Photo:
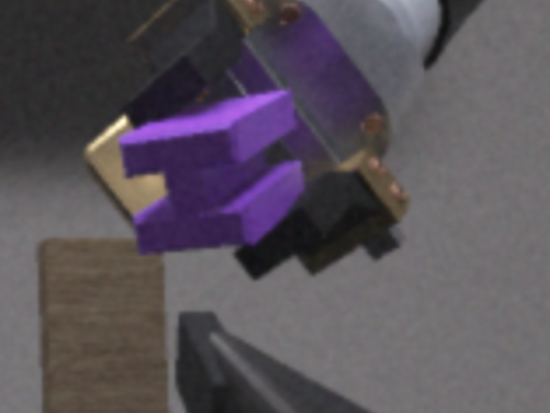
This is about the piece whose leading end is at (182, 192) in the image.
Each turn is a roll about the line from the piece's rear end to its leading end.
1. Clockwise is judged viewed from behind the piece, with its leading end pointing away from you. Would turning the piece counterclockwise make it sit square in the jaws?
no

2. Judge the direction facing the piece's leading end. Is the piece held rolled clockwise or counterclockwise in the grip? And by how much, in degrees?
28° clockwise

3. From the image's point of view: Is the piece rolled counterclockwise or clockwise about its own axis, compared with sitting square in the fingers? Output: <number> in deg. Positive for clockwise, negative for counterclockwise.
28
